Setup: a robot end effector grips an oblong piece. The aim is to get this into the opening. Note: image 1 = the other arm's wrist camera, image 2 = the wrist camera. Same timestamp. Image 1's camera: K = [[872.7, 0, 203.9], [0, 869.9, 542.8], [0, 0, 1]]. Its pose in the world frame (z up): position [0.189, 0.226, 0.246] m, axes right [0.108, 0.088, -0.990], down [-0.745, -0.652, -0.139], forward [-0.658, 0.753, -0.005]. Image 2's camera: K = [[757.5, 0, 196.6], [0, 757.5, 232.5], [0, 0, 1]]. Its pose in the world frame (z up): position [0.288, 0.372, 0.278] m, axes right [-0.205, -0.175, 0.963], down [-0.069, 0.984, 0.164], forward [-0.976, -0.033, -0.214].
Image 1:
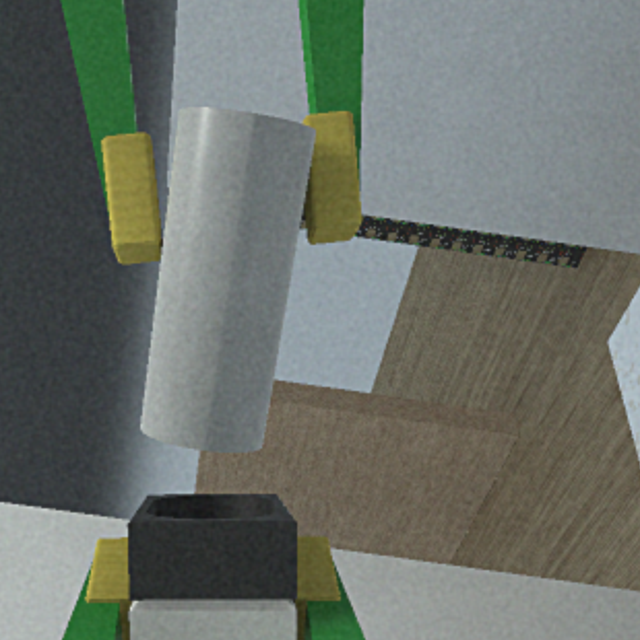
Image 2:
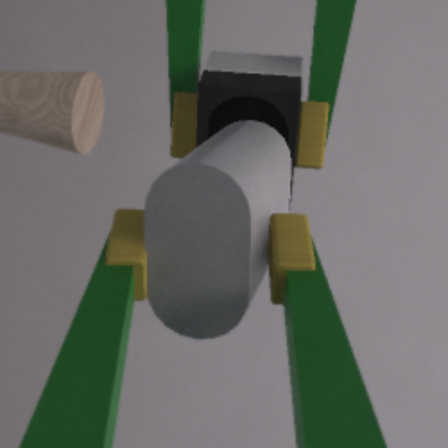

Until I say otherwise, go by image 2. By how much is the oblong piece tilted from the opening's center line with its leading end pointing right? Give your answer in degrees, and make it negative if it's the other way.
9.6

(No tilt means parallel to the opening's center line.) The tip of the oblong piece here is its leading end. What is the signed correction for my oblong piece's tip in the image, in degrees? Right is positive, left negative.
-9.6°

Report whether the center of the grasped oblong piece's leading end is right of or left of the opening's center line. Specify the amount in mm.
right, 2.1 mm

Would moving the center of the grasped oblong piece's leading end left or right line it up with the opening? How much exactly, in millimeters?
left, 2.1 mm

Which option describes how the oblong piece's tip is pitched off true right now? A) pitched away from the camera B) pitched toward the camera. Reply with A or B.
A

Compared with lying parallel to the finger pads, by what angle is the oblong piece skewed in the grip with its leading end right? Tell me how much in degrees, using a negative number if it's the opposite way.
13.9

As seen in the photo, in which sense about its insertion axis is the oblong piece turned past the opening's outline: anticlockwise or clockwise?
anticlockwise

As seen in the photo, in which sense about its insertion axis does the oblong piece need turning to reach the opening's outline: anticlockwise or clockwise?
clockwise
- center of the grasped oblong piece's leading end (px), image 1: (200, 426)
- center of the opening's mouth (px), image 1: (212, 505)
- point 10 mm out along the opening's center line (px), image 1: (211, 448)
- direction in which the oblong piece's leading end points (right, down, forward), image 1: [-0.14, 0.93, 0.33]
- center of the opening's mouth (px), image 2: (244, 163)
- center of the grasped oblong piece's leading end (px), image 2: (248, 191)
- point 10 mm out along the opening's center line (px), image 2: (241, 179)
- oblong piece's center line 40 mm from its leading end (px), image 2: (207, 241)
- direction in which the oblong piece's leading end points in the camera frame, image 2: [0.27, -0.30, 0.92]
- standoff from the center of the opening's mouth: 13.7 mm
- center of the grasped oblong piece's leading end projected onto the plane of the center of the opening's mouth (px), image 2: (251, 168)
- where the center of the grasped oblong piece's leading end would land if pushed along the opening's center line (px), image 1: (201, 504)
